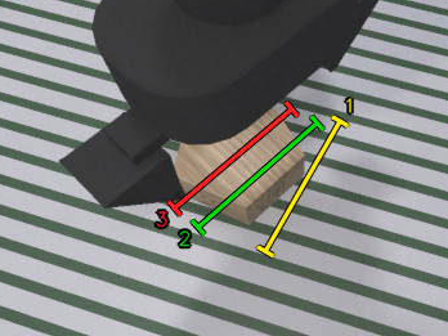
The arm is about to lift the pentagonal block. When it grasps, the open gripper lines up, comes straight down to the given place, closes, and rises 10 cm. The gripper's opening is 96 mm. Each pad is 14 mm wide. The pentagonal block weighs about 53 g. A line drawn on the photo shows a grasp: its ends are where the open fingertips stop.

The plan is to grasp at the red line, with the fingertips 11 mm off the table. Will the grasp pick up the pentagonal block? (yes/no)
yes
